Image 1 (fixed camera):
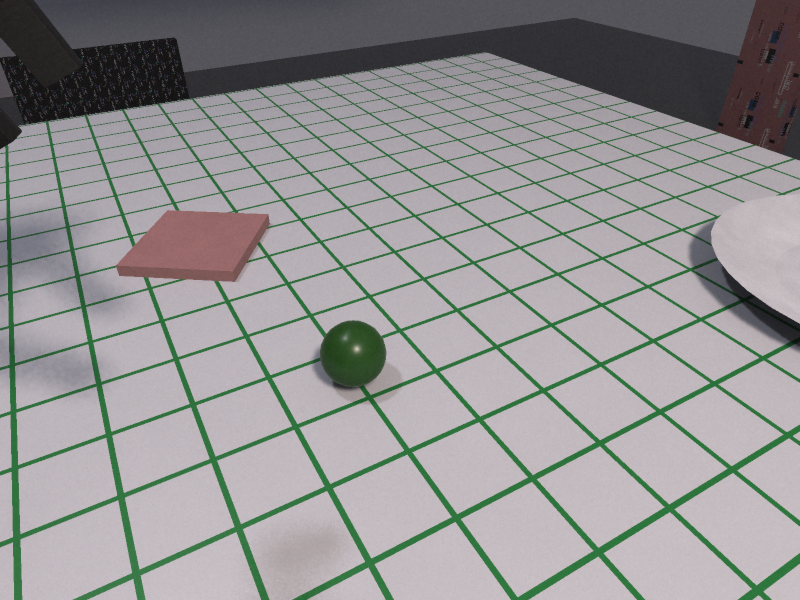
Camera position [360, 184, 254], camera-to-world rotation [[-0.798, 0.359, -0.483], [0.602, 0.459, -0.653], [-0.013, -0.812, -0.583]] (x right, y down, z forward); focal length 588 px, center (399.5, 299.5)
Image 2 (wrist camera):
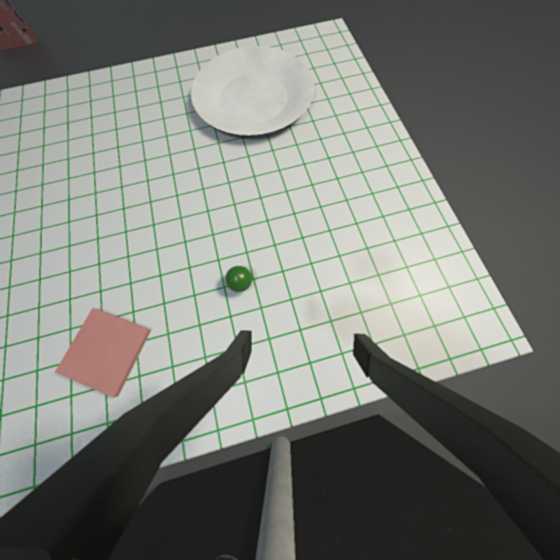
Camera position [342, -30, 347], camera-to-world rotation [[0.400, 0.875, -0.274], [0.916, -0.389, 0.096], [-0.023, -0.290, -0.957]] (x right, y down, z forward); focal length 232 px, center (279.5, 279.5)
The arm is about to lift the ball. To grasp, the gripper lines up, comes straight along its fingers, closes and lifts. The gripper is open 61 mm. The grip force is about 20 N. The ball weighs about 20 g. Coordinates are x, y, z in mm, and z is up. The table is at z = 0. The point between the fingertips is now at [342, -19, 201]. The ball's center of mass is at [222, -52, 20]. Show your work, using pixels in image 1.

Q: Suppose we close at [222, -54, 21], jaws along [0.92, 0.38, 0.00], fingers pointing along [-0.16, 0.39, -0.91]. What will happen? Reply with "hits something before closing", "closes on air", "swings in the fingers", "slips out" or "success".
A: Open fingertips: [322, 380] and [378, 323]
Their height above the table: 21 mm
Way in: clear.
The fingers overlap it by 18 mm from their tips.
Width at the pads: 39 mm
Once gripped, the pads press on it about 10° from head-on.
Weight: about 20 g
Center of mass: [353, 353]
The pads can hold that.
Answer: success
